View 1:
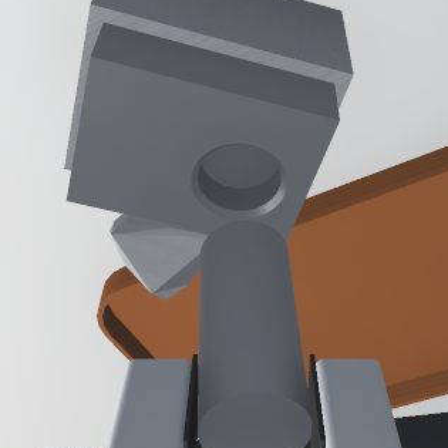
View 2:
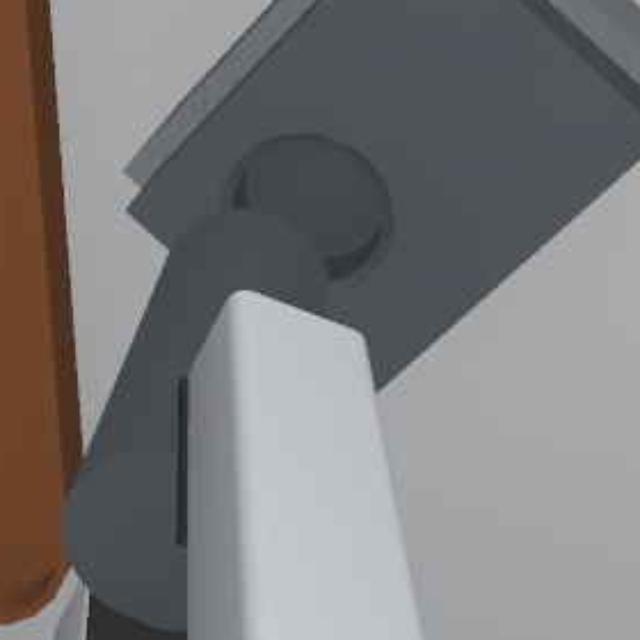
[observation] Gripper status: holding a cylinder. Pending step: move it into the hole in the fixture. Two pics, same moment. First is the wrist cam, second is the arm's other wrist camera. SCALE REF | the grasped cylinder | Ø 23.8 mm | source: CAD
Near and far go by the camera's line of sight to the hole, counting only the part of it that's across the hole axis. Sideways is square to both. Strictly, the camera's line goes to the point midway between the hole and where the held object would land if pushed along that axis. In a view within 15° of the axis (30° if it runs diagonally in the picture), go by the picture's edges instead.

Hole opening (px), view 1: (239, 182)
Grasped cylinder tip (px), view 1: (244, 255)
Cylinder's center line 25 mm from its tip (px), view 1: (248, 322)
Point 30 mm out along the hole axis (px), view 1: (236, 254)
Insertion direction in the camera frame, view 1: [0.02, -0.64, 0.77]
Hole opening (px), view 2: (305, 217)
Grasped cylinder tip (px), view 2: (246, 283)
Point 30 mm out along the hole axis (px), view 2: (273, 294)
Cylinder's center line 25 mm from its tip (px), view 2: (218, 379)
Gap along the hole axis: 27 mm
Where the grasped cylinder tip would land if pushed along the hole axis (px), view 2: (277, 216)
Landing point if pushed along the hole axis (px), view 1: (246, 193)

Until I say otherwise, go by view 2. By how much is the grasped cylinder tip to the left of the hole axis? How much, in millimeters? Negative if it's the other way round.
4

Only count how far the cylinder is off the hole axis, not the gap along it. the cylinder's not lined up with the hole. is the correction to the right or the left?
to the right

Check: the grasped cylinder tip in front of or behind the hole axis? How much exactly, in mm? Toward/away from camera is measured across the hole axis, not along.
2 mm behind

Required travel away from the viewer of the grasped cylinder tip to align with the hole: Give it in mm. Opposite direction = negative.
-2

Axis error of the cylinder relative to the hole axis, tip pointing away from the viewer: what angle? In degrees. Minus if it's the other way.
-4

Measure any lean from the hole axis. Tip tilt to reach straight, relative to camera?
4° away from the camera.

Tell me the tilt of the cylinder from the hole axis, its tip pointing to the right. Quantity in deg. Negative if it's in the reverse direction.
-4

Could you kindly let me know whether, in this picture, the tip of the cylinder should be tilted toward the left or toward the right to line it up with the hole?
The tip should be tilted toward the right.

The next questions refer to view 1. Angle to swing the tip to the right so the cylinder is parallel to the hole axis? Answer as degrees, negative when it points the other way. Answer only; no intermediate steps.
3

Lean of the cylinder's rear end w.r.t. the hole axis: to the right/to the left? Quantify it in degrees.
3 deg right
